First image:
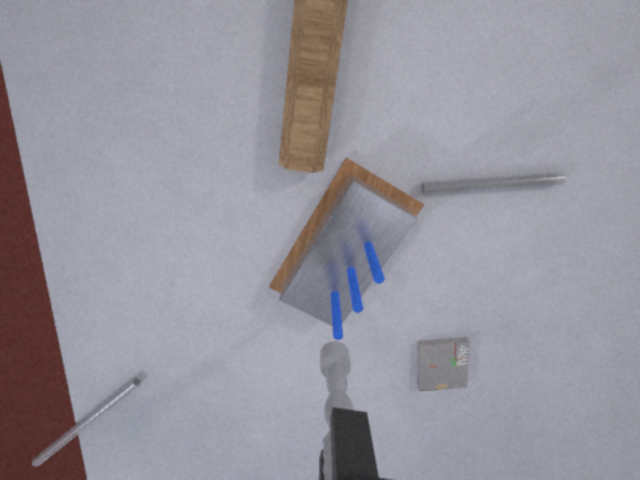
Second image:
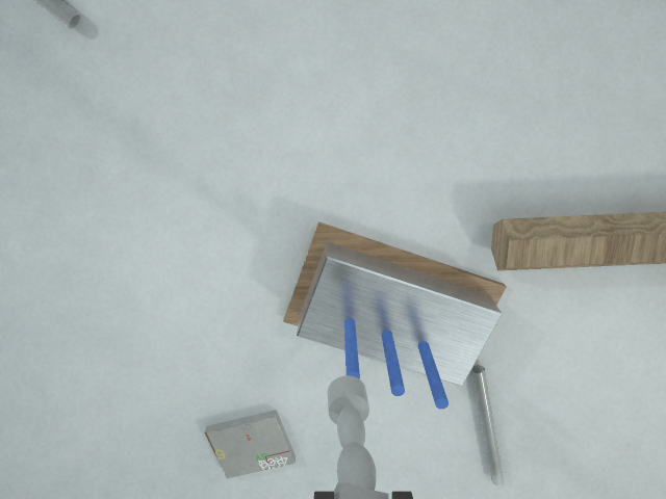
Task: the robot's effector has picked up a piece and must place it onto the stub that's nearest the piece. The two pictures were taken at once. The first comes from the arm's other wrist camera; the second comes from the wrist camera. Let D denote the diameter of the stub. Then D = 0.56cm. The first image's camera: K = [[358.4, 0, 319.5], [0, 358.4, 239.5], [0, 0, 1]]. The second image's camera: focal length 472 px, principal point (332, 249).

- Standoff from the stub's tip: 10.9 mm
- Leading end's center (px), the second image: (346, 391)
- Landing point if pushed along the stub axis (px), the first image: (333, 339)
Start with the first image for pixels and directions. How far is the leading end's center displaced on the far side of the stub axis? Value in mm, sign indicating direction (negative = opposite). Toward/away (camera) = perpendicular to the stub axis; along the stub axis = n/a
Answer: 2.4
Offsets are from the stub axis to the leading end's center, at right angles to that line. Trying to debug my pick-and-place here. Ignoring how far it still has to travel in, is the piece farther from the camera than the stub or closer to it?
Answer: Farther
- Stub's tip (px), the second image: (353, 377)
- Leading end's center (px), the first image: (334, 353)
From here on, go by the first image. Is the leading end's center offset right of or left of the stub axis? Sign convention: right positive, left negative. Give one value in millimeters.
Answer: -2.4
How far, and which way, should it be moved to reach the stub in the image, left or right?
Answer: 2.4 mm right
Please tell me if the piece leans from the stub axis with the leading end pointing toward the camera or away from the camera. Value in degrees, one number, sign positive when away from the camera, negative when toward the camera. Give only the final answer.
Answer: 2.9
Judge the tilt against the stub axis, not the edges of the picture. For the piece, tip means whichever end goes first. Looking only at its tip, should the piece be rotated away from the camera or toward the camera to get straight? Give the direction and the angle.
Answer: Toward the camera, 2.9°
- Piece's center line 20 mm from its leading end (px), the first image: (336, 380)
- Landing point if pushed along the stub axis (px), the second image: (345, 373)
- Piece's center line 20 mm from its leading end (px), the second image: (351, 429)
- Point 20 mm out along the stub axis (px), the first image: (340, 361)
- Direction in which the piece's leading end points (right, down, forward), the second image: [-0.05, -0.36, 0.93]
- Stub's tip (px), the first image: (338, 335)
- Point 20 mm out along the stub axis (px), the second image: (355, 411)
